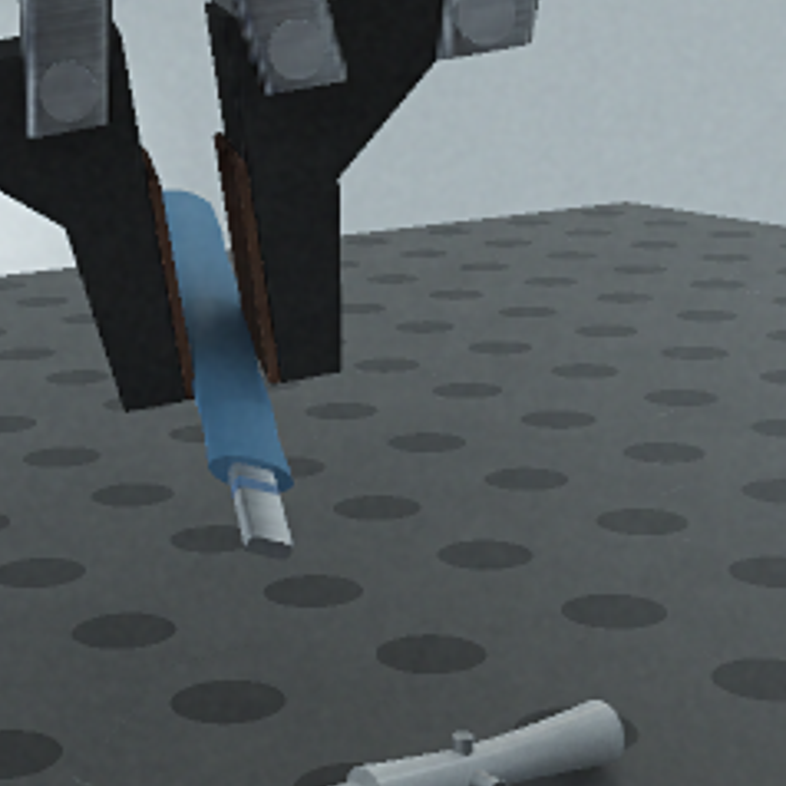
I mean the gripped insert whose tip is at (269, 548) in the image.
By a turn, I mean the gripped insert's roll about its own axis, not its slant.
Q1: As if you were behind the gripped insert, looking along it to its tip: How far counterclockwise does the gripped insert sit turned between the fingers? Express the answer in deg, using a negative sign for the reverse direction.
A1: 26
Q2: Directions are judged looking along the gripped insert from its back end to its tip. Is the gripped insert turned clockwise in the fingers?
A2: No
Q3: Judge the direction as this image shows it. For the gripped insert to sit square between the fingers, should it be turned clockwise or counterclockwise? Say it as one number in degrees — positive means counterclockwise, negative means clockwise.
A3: 26
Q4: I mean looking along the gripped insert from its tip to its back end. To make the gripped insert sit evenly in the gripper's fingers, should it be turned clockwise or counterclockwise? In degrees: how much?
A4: Counterclockwise, 26 deg
